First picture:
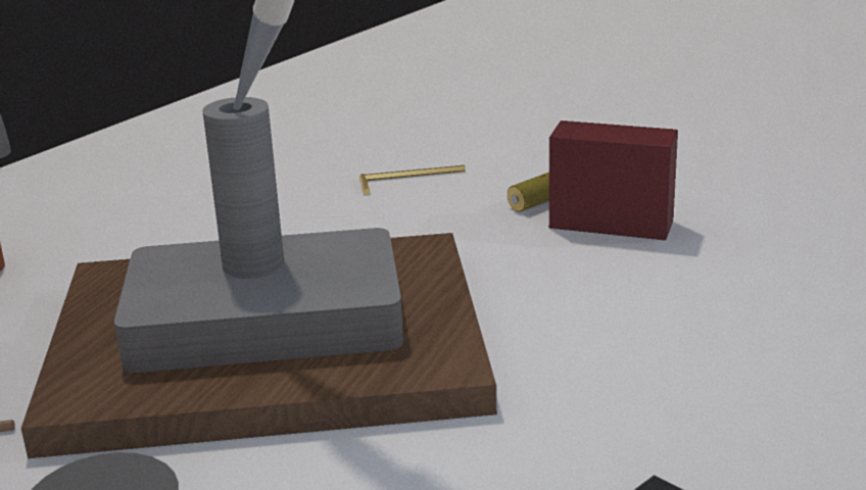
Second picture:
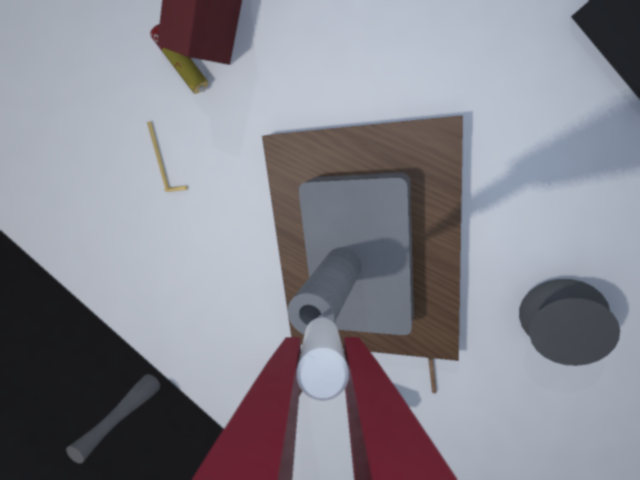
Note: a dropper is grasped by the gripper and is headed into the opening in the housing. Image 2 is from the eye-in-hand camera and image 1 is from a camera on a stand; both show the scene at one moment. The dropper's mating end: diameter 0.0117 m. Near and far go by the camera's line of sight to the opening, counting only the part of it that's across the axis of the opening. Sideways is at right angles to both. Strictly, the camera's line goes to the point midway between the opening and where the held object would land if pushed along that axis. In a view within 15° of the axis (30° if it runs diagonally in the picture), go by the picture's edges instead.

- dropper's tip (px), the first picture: [236, 108]
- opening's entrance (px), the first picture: [235, 107]
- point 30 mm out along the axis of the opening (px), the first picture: [226, 33]
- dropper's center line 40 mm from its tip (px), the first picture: [265, 26]
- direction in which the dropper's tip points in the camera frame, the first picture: [-0.37, 0.67, 0.64]
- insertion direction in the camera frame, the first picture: [0.04, 0.90, 0.44]
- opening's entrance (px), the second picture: [310, 315]
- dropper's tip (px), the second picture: [321, 317]
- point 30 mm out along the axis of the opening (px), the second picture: [288, 349]
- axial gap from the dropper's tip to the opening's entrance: 2.2 mm
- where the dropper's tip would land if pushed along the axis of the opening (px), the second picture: [322, 315]
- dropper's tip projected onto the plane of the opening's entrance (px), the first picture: [237, 113]
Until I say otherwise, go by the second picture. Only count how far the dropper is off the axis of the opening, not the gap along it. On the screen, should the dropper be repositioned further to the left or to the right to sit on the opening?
It should be repositioned further to the left.
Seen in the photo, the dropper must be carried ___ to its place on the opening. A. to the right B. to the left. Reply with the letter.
B
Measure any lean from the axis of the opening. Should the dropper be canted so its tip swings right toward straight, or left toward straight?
Right
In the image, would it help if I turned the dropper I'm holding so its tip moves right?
Yes
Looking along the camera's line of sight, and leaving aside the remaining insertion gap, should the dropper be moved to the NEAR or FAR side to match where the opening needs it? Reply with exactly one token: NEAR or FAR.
FAR
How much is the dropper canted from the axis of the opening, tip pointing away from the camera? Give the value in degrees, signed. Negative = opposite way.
29
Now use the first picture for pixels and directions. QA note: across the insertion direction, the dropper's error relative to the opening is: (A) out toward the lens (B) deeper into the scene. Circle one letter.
A
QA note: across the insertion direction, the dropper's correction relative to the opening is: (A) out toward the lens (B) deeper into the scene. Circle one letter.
B
